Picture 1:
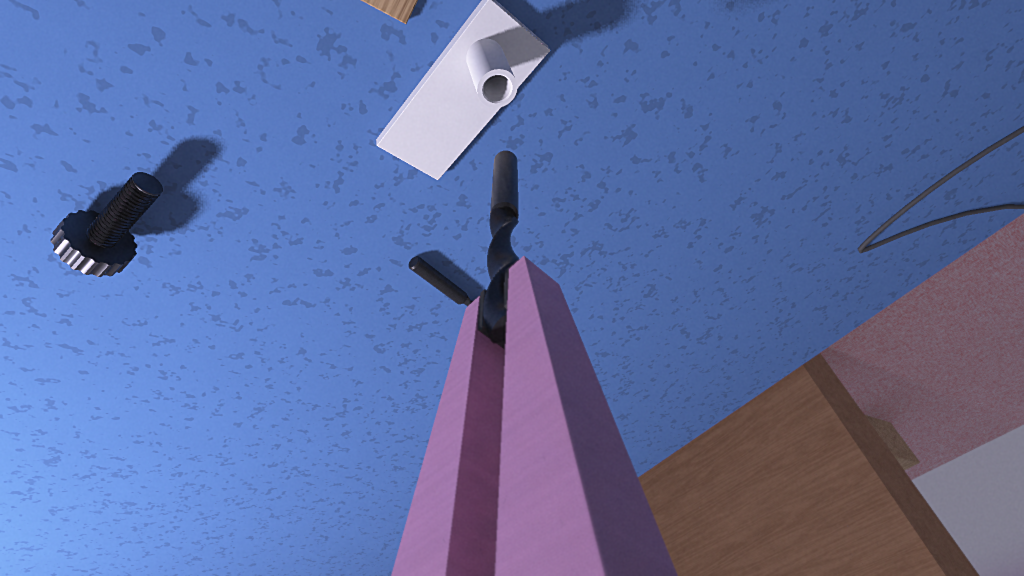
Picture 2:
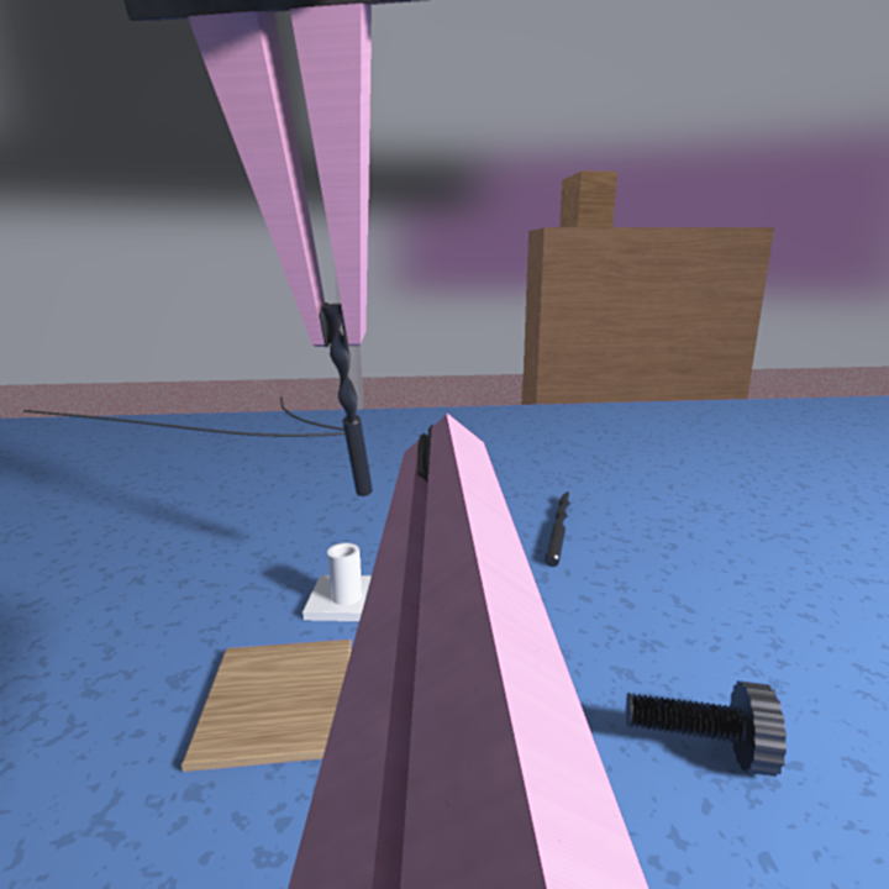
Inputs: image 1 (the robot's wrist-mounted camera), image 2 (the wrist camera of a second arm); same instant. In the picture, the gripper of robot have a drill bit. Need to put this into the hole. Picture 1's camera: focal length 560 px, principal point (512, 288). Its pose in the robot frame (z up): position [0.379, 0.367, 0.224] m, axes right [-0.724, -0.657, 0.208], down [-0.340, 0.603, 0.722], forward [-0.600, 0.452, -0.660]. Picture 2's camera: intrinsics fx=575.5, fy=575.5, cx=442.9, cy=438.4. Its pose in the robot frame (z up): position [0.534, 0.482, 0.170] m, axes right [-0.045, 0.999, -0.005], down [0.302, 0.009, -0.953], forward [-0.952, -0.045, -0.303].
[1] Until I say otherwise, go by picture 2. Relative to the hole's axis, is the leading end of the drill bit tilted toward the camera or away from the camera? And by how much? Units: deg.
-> Away, 17°
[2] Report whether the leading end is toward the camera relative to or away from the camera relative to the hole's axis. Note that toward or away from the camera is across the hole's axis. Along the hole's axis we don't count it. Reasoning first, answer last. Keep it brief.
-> Picture 2: leading end at (364, 492), hole at (343, 550)
Picture 1: leading end at (505, 161), hole at (497, 89)
Let g be the gap along the axis, d the offset away from picture 2's camera, and s the offset to the right in picture 2
s ≈ 11.7 mm
In picture 2 it looks 27.0 mm out along the axis: 0.88 g + 0.47 d - 0.01 s = 27.0
In picture 1 it looks -6.5 mm across the axis (right is positive): 0.66 d - 0.75 s = -6.5
Solving: g = 29.0 mm, d = 3.4 mm
Answer: Away
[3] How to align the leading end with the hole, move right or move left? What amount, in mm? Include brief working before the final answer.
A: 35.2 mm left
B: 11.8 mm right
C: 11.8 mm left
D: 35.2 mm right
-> Leading end at (364, 492), hole at (343, 550)
Gap along the axis ≈ 28.9 mm
Pushed straight in, it lands at (367, 545)
Its miss has a component of 23.9 px right
Scale that way ≈ 2.03 px/mm
Offset = 23.9 / 2.03 = 11.8 mm
Answer: C
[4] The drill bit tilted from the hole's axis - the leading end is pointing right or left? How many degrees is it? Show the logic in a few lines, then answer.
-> Leading end at (364, 492)
50 mm back along its center line: (348, 405)
If it were straight, that would be at (359, 392)
The difference has a component of 11.6 px left
At about 2.25 px/mm, that's 11.6 / 2.25 = 5.2 mm
Its tail end leans asin(5.2 / 50) = 6° that way, so its leading end points right
Answer: Right, 6°
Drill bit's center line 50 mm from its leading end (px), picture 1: (504, 227)
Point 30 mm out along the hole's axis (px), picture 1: (514, 132)
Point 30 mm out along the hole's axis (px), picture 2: (339, 494)
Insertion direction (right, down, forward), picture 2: [0.01, 0.95, 0.30]
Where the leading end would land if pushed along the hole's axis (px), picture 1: (490, 118)
